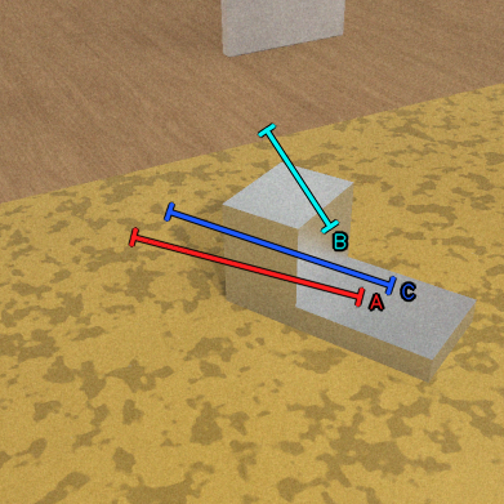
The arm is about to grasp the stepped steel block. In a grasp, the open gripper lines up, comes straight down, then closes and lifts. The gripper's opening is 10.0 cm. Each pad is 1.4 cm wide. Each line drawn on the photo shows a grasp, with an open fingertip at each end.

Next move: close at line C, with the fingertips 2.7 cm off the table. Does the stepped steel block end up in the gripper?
Yes.
